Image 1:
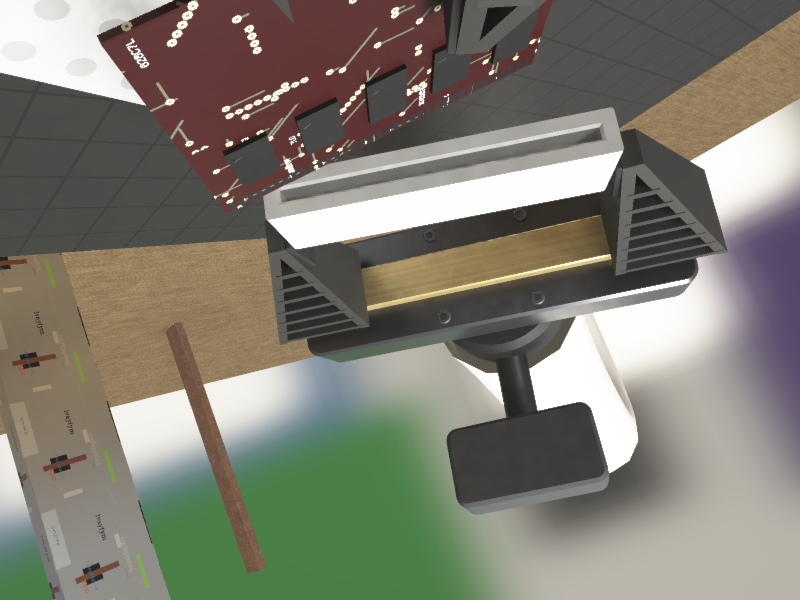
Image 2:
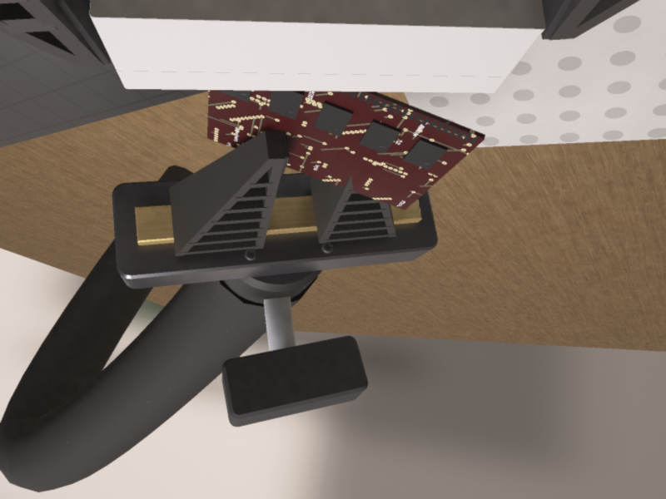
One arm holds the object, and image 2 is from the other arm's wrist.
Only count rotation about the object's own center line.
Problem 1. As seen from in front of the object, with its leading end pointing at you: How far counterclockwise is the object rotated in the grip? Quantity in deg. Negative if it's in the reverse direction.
-25

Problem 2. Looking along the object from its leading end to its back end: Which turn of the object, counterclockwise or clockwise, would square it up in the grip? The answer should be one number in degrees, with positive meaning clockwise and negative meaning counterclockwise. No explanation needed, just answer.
-25

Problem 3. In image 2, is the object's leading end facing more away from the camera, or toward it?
Toward

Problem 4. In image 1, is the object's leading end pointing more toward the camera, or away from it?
Away

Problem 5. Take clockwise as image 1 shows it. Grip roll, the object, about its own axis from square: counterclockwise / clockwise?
Counterclockwise
